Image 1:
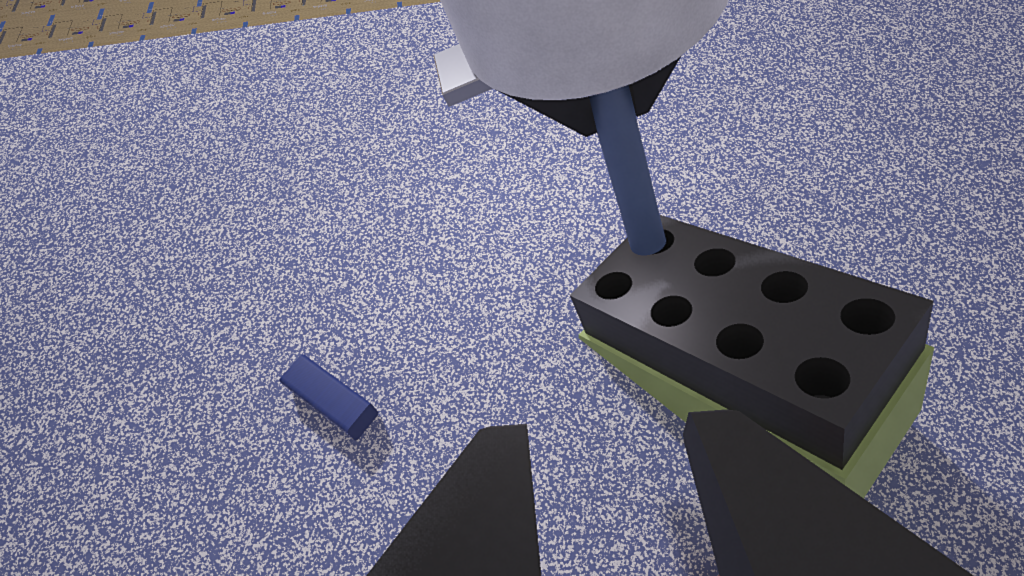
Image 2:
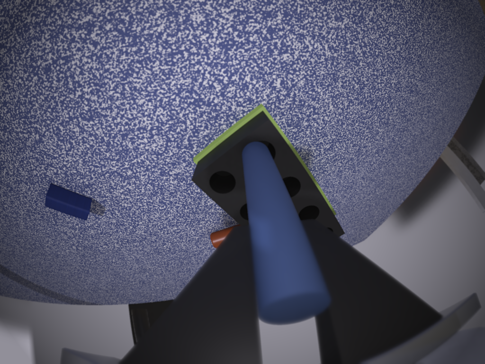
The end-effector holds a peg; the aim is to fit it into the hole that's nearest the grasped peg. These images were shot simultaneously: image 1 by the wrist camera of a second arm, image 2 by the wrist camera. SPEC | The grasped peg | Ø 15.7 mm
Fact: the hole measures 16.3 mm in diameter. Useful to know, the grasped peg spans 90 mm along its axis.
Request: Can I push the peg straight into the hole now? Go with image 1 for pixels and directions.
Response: Not yet. Tilt the peg's back end 2° toward the camera, pivoting on its tip. Shift the peg 3 mm right and 1 mm away from the camera. Then push it straight in.
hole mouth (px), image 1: (655, 241)
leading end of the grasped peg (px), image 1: (647, 243)
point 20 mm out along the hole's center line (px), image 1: (647, 207)
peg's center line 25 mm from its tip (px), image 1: (636, 198)
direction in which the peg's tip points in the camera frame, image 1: [0.34, 0.69, 0.63]
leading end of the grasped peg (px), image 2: (255, 154)
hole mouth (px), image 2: (261, 154)
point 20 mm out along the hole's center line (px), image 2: (266, 169)
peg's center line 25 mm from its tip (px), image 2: (261, 173)
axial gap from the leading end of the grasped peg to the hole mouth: 0 mm
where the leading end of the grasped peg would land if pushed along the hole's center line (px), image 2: (255, 154)
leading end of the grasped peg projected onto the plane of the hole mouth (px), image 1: (648, 244)

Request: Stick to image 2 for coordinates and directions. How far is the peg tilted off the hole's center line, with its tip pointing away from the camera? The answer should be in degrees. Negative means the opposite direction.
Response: 2
